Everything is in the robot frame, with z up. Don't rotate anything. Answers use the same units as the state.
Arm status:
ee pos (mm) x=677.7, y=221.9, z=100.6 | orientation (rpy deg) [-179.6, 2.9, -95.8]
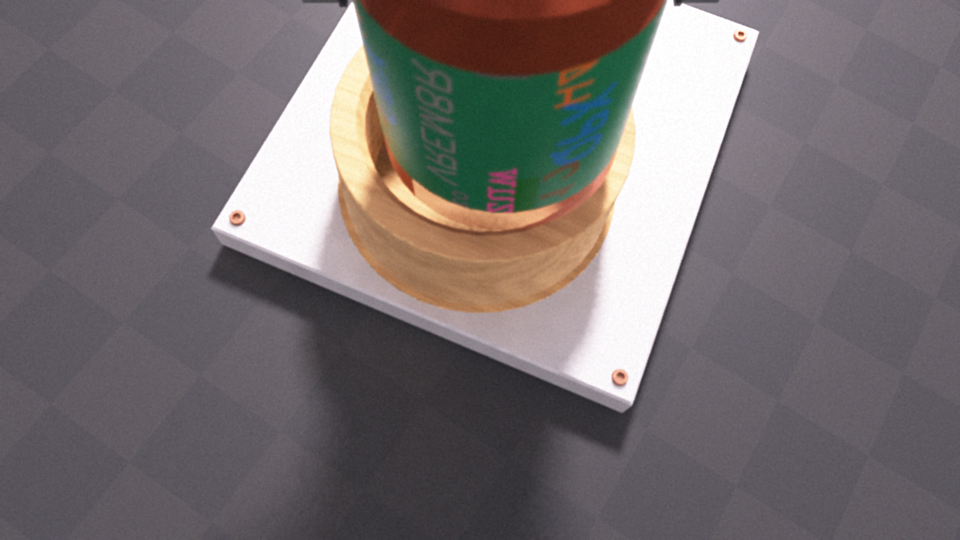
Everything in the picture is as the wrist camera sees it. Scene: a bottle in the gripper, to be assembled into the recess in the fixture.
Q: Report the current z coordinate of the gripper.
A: 100.6
